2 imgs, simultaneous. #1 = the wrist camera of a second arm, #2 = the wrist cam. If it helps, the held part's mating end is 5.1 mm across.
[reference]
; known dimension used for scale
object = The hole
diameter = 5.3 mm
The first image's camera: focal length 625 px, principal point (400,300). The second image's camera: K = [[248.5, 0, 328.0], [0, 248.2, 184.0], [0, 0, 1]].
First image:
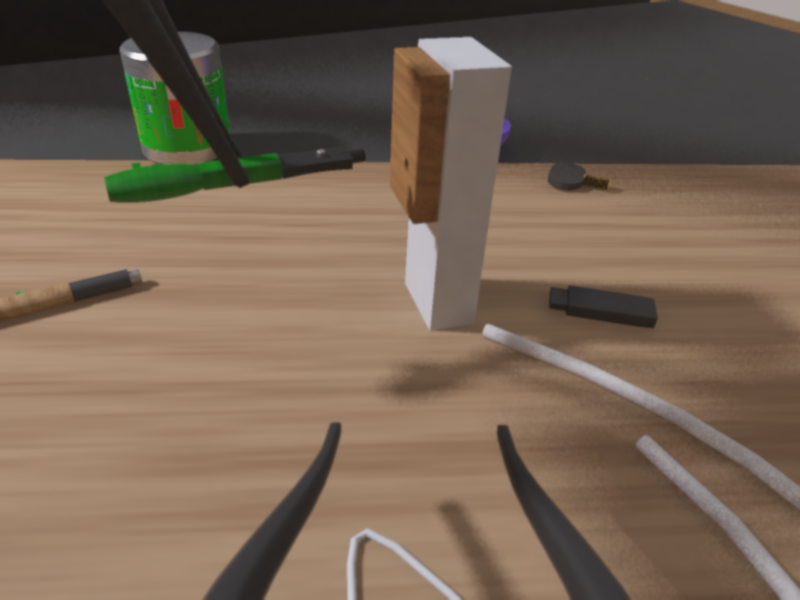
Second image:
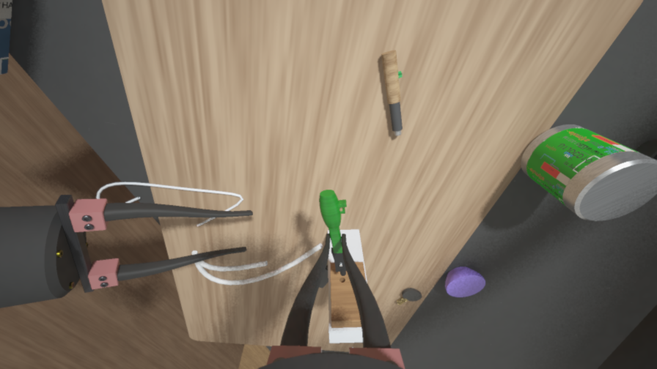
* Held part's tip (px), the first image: (363,155)
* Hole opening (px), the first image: (406,165)
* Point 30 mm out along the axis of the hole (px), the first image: (329,172)
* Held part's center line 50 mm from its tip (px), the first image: (228,173)
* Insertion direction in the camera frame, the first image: [0.96, -0.14, 0.25]
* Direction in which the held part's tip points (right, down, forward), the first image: [0.91, -0.21, 0.35]
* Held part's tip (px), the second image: (343,273)
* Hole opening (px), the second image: (342,279)
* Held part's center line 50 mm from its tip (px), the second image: (335,233)
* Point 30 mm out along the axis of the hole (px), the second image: (342,258)
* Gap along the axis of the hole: 0.017 m
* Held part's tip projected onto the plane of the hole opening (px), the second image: (343,285)
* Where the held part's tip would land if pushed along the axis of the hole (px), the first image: (406,151)

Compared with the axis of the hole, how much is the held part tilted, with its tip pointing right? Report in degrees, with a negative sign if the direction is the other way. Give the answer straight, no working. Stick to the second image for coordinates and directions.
7

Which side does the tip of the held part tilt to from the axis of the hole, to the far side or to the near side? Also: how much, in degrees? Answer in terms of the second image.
Far side, 1°

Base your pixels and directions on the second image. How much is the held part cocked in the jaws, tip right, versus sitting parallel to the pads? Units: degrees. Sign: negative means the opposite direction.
8

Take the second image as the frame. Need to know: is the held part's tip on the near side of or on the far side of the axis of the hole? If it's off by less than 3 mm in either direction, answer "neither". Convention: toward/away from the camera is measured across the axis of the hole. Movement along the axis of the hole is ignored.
Near side

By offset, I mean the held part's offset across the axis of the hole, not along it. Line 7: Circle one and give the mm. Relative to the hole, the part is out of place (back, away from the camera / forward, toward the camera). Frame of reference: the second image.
Forward, toward the camera, 5 mm

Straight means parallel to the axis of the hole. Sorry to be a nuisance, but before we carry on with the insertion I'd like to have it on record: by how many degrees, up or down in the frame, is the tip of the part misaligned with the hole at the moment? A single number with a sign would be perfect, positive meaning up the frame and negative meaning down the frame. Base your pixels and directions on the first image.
+3°
